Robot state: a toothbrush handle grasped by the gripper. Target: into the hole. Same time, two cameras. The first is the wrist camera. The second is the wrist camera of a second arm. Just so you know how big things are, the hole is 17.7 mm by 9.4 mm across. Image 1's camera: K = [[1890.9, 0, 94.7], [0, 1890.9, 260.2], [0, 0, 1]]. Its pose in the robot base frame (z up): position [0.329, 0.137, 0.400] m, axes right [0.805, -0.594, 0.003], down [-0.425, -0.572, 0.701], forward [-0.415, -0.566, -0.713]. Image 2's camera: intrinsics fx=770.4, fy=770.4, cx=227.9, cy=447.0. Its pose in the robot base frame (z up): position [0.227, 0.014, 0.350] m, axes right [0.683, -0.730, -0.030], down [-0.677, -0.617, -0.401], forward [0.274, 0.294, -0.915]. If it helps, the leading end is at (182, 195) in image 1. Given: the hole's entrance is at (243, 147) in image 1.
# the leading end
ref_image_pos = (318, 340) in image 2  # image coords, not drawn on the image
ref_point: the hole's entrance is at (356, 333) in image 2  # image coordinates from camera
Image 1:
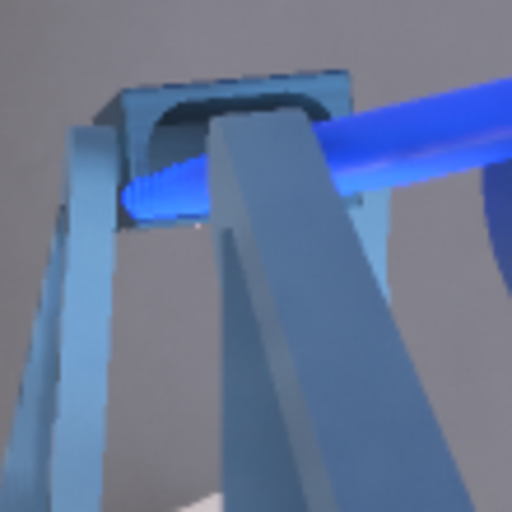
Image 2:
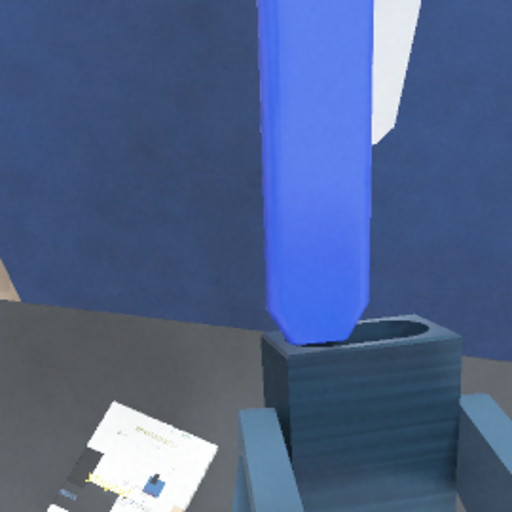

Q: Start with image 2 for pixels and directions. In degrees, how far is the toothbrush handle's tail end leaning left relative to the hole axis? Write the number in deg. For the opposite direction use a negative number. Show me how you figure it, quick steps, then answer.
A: Leading end at (318, 340)
30 mm back along its center line: (316, 46)
If it were straight, that would be at (308, 47)
The difference has a component of 7.8 px right
At about 10.08 px/mm, that's 7.8 / 10.08 = 0.8 mm
Its tail end leans asin(0.8 / 30) = 2° that way, so its leading end points left
So: -2
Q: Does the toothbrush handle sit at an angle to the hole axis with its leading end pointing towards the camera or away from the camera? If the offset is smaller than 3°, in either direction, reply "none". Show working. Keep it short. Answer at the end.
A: Leading end at (318, 340)
30 mm back along its center line: (316, 46)
If it were straight, that would be at (308, 47)
The difference has a component of 0.3 px away from the camera
At about 1.05 px/mm, that's 0.3 / 1.05 = 0.3 mm
Its tail end leans asin(0.3 / 30) = 1° that way, so its leading end points towards the camera
So: none
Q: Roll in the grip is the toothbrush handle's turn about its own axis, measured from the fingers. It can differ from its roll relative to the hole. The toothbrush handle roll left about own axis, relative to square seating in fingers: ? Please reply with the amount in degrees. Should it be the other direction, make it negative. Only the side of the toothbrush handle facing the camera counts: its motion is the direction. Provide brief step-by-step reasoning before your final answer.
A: Across its leading end, its midline runs from (288, 343) to (347, 337)
Square in the fingers, that would run from (288, 343) to (347, 337)
So it's rolled about 0°
So: 0
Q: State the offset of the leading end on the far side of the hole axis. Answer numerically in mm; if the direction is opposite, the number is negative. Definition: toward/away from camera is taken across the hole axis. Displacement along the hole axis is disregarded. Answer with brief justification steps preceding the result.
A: Leading end at (318, 340), hole at (356, 333)
Gap along the axis ≈ 0.7 mm
Pushed straight in, it lands at (318, 346)
Its miss has a component of 11.7 px towards the camera
Scale that way ≈ 2.1 px/mm
Offset = 11.7 / 2.1 = 5.6 mm
So: -5.6
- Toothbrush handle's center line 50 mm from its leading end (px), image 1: (299, 167)
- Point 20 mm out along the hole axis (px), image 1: (282, 133)
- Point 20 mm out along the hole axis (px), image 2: (354, 156)
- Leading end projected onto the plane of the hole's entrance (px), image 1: (181, 195)
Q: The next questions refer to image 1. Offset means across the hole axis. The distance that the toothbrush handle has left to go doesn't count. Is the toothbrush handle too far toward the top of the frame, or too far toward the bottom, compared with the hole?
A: Too far toward the bottom
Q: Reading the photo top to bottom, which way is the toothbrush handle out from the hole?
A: Toward the bottom
